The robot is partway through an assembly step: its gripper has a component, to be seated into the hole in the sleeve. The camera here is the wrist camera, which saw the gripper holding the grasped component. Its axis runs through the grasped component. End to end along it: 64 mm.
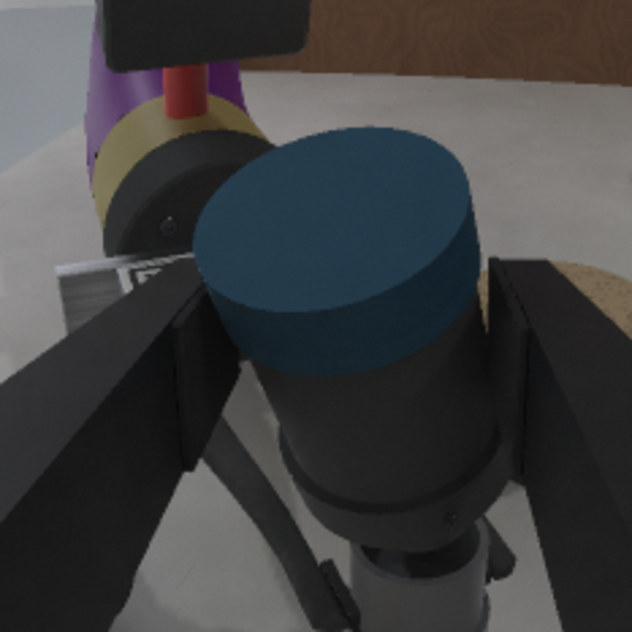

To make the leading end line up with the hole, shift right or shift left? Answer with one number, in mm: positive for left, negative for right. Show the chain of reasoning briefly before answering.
Leading end at (422, 506), hole at (419, 536)
Gap along the axis ≈ 6.9 mm
Pushed straight in, it lands at (421, 536)
Its miss has a component of 1.8 px right
Scale that way ≈ 5.9 px/mm
Offset = 1.8 / 5.9 = 0.3 mm
Answer: 0.3

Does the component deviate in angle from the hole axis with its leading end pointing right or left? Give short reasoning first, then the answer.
Leading end at (422, 506)
50 mm back along its center line: (355, 295)
If it were straight, that would be at (432, 228)
The difference has a component of 71.3 px left
At about 7.64 px/mm, that's 71.3 / 7.64 = 9.3 mm
Its tail end leans asin(9.3 / 50) = 11° that way, so its leading end points right
Answer: right

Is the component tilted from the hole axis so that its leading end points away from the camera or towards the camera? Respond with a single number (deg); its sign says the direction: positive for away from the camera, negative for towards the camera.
17

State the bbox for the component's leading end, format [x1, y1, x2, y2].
[371, 464, 473, 551]

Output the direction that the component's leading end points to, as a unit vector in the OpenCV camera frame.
[0.19, 0.76, 0.62]

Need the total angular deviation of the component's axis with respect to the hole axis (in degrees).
20°
